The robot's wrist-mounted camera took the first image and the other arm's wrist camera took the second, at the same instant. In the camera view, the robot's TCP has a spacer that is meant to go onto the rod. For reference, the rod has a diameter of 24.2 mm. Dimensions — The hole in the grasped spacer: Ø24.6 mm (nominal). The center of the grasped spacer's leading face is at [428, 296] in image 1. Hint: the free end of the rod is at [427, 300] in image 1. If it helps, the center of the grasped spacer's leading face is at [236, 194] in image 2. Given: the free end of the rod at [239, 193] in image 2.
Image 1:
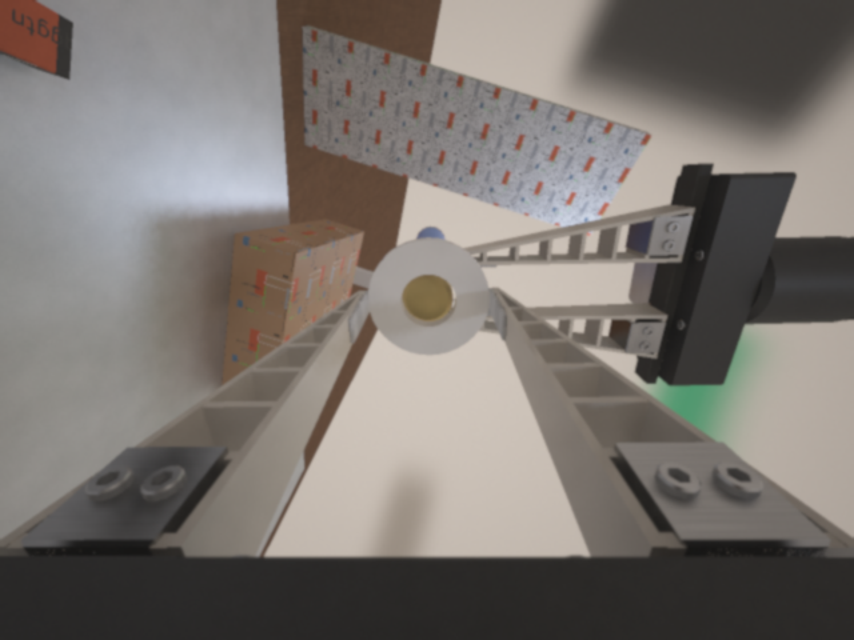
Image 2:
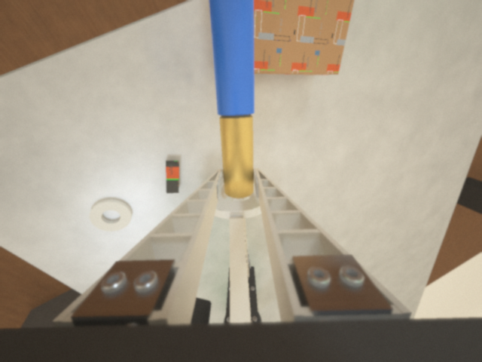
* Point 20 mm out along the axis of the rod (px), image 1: [426, 315]
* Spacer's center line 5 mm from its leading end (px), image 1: [428, 300]
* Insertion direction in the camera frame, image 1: [0.02, -0.38, 0.93]
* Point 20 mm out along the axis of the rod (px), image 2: [240, 214]
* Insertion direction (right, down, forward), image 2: [-0.03, -0.93, -0.37]
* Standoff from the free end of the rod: 1 mm
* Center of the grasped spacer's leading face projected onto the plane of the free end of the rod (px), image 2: [236, 193]
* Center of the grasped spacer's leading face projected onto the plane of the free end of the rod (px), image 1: [428, 296]

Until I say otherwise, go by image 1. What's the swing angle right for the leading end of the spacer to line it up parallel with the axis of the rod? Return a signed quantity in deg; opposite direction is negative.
0.1

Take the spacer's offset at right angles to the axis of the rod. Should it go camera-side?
No.

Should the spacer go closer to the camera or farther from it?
Farther

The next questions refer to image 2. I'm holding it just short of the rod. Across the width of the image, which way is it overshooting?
To the left.

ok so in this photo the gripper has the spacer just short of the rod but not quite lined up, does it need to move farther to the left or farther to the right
farther to the right
